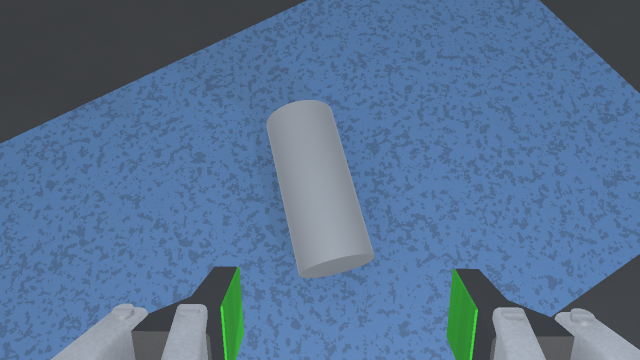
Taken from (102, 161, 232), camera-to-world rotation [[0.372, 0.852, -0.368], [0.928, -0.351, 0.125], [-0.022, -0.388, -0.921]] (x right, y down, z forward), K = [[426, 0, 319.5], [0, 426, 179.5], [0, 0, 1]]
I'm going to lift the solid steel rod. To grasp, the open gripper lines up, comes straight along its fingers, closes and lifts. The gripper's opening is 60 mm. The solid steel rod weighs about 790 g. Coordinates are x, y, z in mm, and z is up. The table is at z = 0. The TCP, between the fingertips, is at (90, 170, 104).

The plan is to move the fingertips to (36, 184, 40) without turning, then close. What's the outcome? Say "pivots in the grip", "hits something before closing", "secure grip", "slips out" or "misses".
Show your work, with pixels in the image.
Open fingertips: (261, 200) and (386, 201)
Their height above the table: 40 mm
Way in: clear.
The fingers overlap it by 8 mm from their tips.
They meet a corner or a slope.
That's too steep for friction to hold.
Answer: slips out

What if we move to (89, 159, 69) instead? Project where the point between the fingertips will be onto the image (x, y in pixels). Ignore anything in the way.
(311, 323)

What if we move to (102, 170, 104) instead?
(361, 343)

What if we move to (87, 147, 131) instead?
(251, 316)

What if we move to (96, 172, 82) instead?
(353, 328)
